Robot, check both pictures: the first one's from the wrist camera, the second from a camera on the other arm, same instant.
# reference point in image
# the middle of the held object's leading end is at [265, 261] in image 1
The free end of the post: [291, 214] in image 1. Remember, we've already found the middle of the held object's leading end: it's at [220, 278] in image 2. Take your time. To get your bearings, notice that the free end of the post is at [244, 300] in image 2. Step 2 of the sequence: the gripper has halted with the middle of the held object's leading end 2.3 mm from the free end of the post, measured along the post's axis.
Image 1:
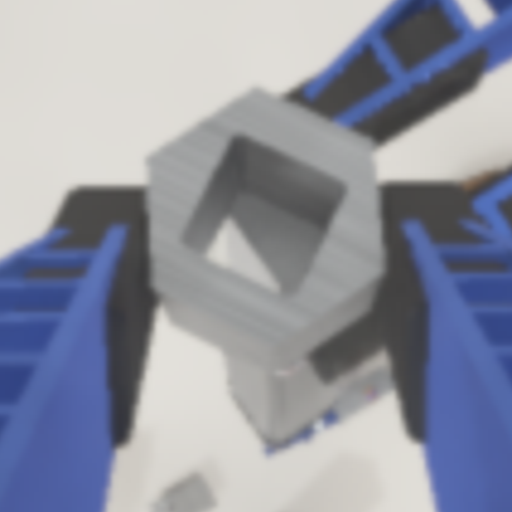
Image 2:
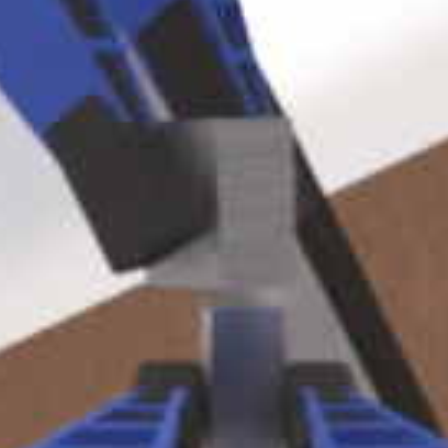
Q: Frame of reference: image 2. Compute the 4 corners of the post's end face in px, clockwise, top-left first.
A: [202, 292], [280, 291], [288, 308], [204, 309]
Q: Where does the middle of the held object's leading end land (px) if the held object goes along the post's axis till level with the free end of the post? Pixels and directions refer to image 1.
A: [265, 266]
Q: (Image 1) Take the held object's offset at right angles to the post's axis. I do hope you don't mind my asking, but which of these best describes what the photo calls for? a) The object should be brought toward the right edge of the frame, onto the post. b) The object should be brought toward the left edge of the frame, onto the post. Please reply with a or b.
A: a
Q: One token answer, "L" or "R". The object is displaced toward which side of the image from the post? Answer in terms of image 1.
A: L
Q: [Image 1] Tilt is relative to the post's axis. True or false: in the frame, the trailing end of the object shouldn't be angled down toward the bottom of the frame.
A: True
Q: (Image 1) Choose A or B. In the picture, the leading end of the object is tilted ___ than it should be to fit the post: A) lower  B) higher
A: B
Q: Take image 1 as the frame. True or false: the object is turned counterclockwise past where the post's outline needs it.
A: True
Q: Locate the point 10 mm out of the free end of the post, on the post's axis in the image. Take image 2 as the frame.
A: [244, 236]
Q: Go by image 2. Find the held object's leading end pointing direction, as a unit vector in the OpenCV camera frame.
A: [0.03, 0.96, 0.27]
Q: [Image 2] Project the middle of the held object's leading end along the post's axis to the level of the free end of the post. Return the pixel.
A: [220, 292]
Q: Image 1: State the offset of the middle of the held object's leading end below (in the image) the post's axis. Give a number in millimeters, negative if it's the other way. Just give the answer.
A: 6.4
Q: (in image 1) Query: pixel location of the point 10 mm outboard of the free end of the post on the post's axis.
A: [292, 191]
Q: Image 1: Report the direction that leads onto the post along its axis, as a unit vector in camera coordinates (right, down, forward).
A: [0.00, 0.24, 0.97]
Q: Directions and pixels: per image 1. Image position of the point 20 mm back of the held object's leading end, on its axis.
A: [264, 224]
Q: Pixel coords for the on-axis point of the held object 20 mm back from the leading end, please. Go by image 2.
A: [215, 151]
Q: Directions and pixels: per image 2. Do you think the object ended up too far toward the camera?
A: No
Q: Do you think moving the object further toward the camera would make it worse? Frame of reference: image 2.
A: No
